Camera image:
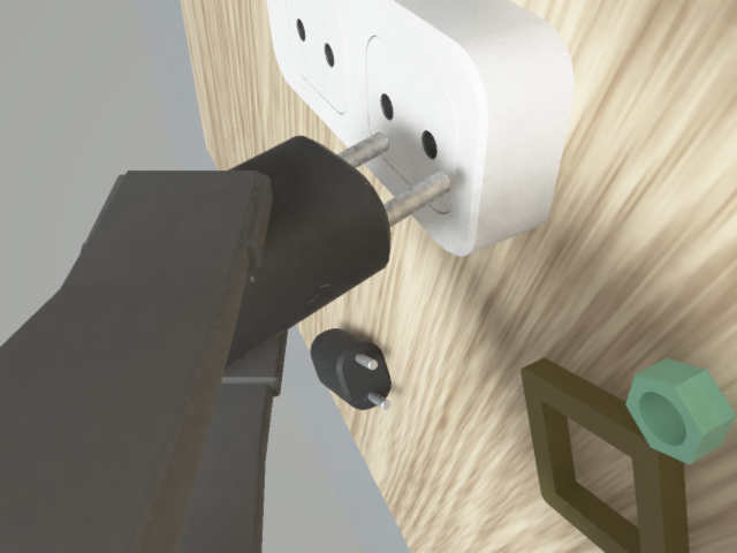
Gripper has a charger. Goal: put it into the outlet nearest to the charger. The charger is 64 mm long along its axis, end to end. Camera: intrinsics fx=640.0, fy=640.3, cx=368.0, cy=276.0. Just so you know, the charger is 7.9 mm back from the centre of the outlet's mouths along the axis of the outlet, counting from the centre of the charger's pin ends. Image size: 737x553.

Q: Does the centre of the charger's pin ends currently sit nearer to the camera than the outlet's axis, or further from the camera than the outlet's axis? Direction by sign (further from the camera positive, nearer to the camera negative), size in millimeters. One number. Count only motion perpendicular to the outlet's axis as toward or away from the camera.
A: -14.5
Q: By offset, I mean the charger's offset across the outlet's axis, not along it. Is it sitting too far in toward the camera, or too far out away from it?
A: Too far in toward the camera
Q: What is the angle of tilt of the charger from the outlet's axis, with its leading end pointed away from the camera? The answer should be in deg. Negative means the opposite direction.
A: +6
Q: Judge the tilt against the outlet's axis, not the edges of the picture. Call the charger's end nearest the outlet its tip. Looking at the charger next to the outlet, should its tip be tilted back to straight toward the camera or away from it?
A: Its tip should be tilted back toward the camera.
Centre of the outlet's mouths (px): (407, 125)
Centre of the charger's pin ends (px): (413, 159)
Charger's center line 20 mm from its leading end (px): (334, 204)
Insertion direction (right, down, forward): [0.88, -0.34, 0.31]
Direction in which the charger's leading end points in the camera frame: [0.78, -0.50, 0.37]
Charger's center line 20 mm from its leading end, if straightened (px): (324, 189)
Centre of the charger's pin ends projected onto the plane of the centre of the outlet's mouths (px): (446, 148)
